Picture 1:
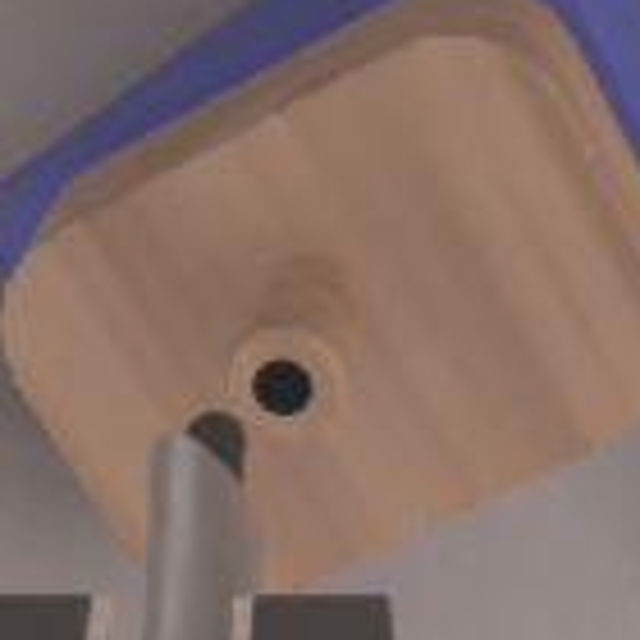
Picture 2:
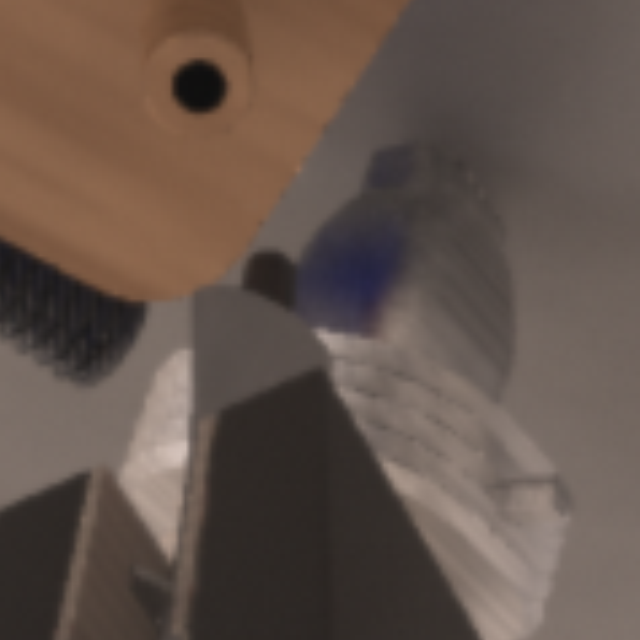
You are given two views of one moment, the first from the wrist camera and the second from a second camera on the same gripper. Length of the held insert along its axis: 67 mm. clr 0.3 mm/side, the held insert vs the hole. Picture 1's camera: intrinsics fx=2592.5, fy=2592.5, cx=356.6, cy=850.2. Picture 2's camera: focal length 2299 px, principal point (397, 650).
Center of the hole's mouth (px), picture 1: (282, 387)
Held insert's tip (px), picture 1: (215, 438)
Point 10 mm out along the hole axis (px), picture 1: (265, 442)
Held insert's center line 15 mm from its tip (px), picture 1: (205, 544)
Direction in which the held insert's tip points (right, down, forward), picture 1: [0.00, -0.57, 0.82]
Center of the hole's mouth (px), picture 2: (199, 86)
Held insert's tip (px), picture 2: (269, 273)
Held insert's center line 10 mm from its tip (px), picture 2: (263, 334)
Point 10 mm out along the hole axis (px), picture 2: (203, 130)
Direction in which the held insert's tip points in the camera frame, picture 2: [0.00, -0.57, 0.82]
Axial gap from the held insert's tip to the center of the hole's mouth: 24.9 mm
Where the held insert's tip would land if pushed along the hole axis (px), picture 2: (253, 152)
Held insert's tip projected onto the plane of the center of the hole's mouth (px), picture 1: (265, 298)
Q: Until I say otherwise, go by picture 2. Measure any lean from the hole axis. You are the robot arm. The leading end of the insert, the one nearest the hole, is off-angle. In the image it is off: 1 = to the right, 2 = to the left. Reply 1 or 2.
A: 1
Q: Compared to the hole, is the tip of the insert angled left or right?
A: Right.
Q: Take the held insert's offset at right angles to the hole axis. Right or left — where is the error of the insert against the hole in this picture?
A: Right
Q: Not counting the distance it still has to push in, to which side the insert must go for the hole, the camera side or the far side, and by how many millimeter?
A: To the camera side, 6.1 mm.
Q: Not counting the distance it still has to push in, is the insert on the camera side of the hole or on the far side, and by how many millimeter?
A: On the far side, 6.1 mm.
